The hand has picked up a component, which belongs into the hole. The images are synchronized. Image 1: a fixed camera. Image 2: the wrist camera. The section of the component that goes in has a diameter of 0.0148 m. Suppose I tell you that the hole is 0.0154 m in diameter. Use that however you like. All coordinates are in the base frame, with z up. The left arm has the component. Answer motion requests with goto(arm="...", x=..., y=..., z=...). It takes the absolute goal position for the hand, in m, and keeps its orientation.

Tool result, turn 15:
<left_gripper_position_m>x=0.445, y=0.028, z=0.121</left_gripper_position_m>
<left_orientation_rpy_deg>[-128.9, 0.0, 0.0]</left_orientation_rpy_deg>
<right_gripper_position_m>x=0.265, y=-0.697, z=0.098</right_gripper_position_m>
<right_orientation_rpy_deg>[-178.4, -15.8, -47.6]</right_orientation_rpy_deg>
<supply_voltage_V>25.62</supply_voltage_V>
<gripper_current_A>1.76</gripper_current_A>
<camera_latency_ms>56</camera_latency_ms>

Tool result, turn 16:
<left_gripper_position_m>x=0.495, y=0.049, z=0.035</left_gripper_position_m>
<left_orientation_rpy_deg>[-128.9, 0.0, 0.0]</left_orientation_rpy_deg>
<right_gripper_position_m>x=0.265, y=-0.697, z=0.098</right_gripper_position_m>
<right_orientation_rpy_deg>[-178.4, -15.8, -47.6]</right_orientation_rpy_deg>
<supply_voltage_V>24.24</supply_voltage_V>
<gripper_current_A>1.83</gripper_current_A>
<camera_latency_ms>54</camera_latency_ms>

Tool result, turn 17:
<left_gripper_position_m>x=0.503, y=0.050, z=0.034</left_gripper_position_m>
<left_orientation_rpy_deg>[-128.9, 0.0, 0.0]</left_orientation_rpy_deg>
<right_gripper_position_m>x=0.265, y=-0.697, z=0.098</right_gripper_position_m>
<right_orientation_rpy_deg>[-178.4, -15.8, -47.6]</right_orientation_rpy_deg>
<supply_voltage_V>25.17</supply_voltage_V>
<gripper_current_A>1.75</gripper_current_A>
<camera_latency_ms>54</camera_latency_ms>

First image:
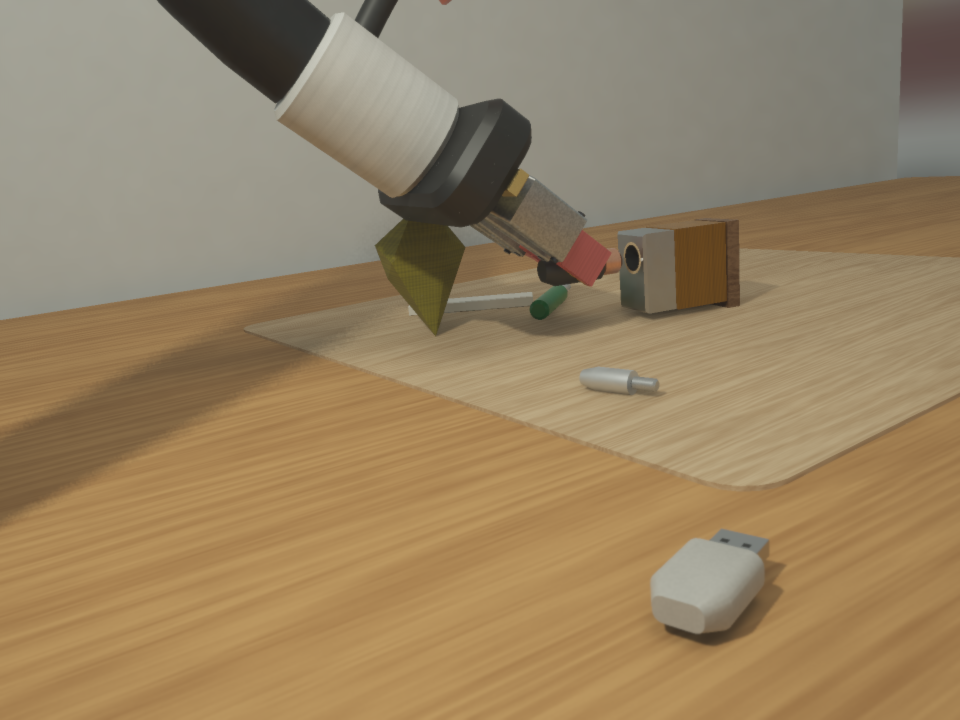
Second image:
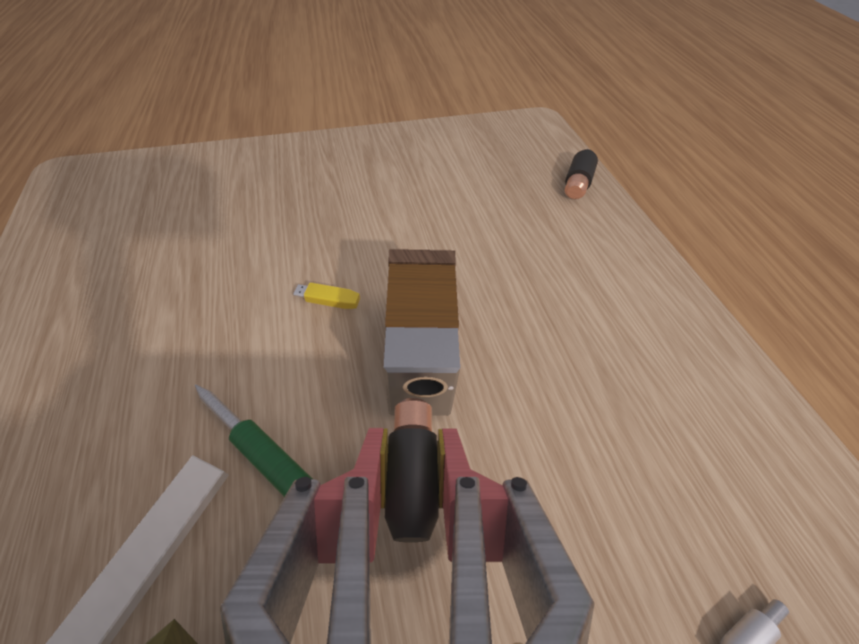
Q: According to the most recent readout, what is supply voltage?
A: 25.17 V
